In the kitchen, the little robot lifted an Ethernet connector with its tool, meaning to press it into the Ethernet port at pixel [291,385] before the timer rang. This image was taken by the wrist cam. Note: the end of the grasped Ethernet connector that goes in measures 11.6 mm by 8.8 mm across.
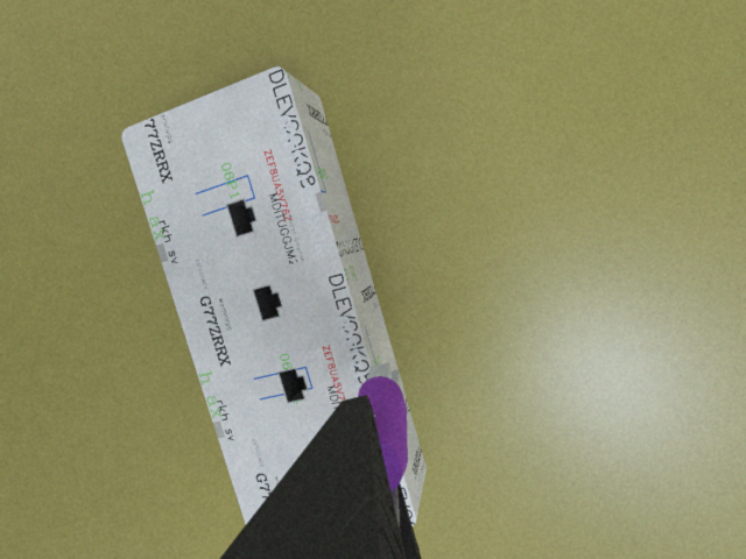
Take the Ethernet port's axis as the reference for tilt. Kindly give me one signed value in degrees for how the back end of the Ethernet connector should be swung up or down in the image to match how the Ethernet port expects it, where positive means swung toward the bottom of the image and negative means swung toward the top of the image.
-5.7°
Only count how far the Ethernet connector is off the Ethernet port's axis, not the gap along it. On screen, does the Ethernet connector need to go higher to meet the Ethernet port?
No
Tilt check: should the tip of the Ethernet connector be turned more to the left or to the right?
right
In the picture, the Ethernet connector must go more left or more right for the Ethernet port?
More left
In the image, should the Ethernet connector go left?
Yes
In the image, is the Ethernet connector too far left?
No
